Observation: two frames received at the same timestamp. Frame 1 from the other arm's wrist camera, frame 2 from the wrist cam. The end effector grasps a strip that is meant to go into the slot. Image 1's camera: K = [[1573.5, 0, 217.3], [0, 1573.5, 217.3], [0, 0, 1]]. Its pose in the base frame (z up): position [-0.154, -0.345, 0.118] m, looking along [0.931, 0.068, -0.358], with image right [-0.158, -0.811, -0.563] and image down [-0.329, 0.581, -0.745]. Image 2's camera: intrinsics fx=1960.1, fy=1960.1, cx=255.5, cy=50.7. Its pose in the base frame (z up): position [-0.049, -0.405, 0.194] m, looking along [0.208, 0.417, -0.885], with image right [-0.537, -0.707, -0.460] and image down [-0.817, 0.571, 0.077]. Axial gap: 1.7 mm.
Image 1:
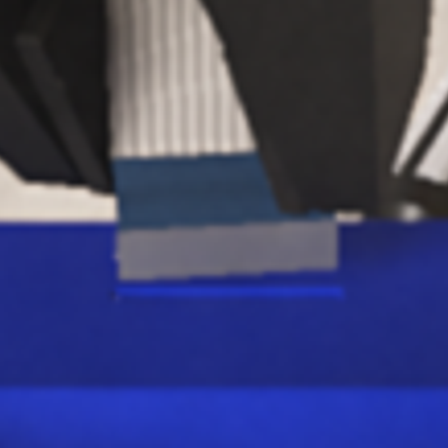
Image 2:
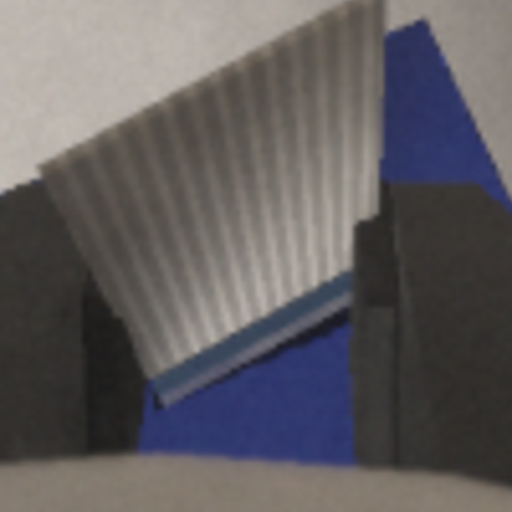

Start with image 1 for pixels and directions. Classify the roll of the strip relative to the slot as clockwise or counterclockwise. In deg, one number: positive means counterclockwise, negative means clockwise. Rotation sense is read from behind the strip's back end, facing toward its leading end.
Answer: 5
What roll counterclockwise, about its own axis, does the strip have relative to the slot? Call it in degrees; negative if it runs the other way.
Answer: 5
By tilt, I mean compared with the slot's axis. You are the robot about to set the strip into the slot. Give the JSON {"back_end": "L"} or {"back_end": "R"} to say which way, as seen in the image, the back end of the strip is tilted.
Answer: {"back_end": "L"}
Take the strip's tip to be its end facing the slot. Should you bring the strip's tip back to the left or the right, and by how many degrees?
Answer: The left, 2°
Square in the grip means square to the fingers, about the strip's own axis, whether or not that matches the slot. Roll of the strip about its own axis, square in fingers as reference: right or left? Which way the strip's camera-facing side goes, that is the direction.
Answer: right
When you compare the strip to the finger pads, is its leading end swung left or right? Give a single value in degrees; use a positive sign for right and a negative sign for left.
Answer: 2
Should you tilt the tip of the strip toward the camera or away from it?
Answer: away
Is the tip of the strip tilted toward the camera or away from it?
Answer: toward
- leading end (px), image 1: (228, 272)
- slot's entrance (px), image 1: (227, 293)
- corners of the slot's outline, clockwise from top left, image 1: (116, 289), (339, 289), (340, 296), (115, 296)
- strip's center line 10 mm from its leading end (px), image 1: (224, 151)
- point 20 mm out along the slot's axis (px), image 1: (228, 52)
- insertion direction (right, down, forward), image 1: [0.00, 0.94, 0.33]
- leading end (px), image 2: (267, 342)
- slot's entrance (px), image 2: (267, 347)
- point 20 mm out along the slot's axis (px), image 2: (276, 310)
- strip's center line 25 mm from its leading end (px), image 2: (250, 258)
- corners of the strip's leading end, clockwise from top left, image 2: (157, 395), (369, 277), (376, 289), (164, 407)
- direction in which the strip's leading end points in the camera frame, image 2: [0.05, 0.34, 0.94]
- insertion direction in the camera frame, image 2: [-0.03, 0.26, 0.96]
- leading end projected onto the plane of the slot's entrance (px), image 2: (267, 344)
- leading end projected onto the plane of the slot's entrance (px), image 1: (228, 292)
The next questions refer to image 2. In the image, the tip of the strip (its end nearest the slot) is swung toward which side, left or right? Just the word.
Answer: right
